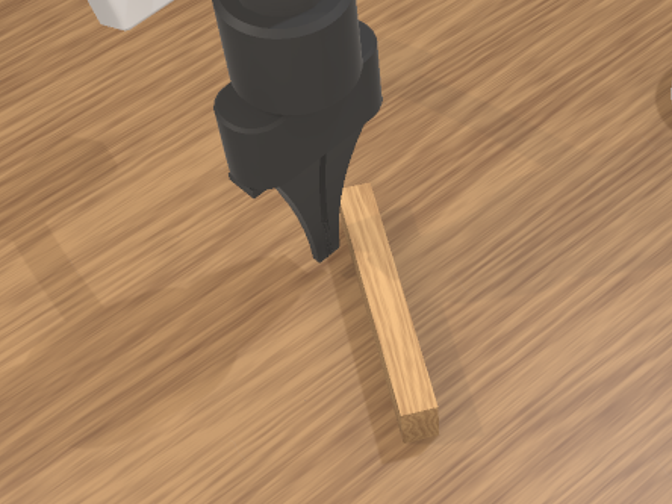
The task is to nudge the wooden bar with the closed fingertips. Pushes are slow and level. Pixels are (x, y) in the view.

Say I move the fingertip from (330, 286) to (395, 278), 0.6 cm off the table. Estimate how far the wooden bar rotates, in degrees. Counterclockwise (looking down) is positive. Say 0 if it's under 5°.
-21

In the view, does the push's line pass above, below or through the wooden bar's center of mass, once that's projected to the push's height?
Above it

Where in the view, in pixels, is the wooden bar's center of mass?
(386, 307)

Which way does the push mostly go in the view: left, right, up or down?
right
